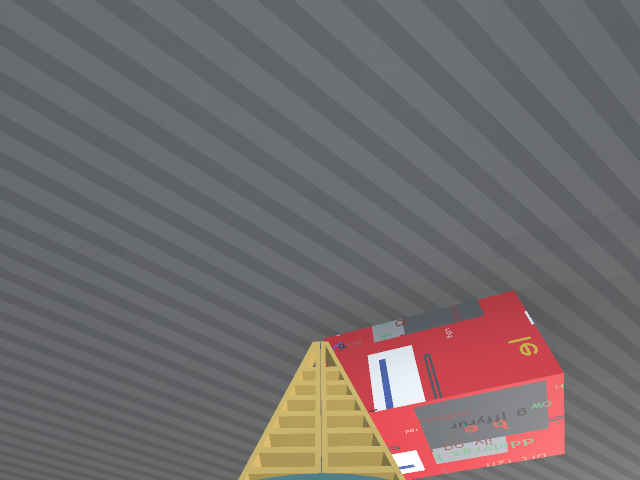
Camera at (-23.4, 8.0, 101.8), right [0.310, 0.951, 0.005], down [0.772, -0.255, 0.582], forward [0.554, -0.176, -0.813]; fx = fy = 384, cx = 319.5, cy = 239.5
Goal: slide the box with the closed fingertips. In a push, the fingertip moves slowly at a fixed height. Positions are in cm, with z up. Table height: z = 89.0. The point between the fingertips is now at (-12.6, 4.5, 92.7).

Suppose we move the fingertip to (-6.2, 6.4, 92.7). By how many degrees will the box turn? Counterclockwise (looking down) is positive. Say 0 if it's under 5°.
20

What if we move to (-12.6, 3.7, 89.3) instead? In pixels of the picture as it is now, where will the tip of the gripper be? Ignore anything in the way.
(302, 290)
